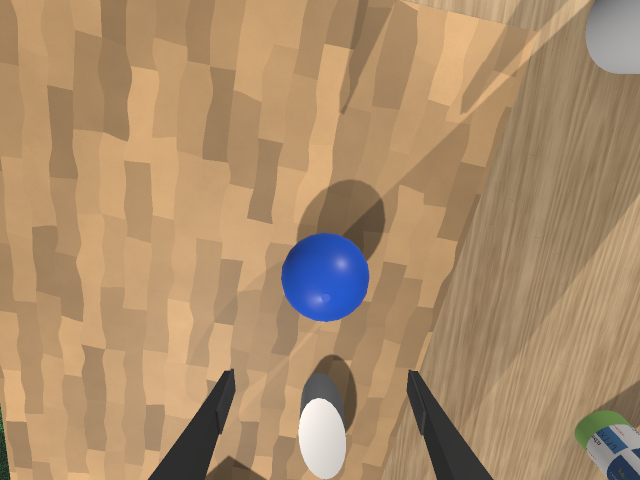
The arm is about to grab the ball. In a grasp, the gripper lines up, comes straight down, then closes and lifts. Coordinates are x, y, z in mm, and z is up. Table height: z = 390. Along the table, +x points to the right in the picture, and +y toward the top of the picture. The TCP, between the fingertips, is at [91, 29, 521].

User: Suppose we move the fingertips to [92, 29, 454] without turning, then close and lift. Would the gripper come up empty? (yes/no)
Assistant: yes

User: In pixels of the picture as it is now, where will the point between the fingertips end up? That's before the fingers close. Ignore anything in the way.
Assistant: [322, 298]

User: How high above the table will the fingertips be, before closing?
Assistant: 64 mm

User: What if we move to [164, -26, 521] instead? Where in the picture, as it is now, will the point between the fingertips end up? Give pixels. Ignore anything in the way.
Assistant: [482, 479]

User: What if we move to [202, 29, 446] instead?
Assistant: [503, 292]

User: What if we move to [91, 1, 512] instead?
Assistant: [321, 414]

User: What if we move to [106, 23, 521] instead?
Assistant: [358, 391]
